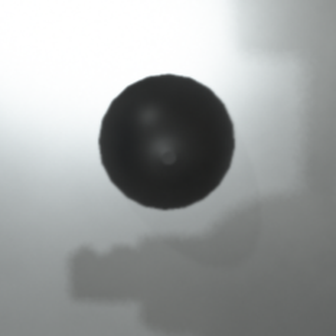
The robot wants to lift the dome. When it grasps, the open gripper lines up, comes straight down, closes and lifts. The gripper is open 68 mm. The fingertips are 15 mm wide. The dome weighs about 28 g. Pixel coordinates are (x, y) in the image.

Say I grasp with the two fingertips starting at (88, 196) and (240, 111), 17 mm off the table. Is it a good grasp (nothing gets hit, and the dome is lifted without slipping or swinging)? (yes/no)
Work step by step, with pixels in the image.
Way in: clear.
The fingers overlap it by 11 mm from their tips.
They meet a corner or a slope.
That's too steep for friction to hold.
Answer: no
